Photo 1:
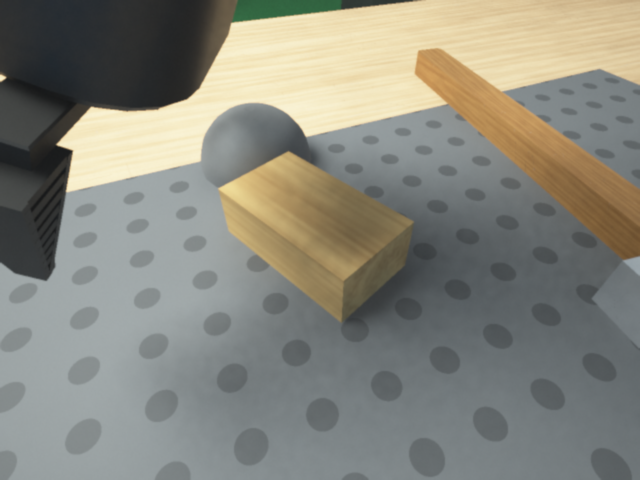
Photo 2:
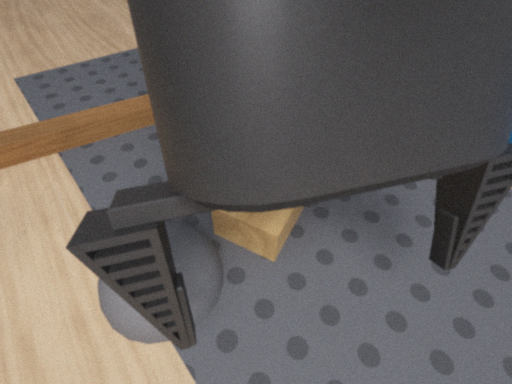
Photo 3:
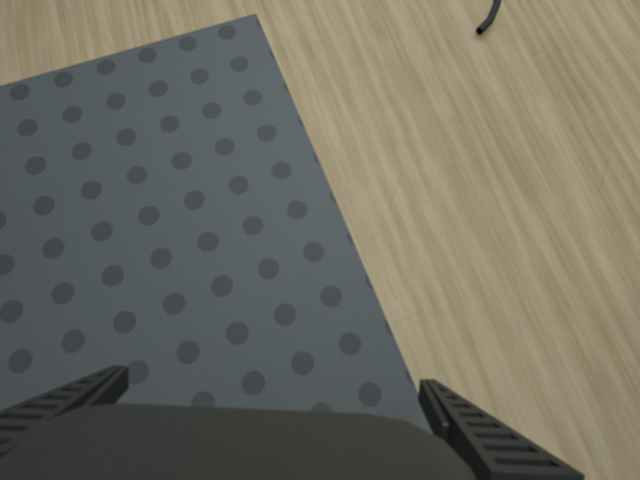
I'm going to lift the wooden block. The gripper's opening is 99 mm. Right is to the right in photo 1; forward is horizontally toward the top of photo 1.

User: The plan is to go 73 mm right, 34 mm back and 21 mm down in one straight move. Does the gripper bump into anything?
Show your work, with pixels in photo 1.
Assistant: Path of the gripper's tip: [107, 167] to [295, 269]
Height above the table: 39 mm to 18 mm
After 61 mm, a finger hits the wooden block at [270, 160].
Answer: Yes.
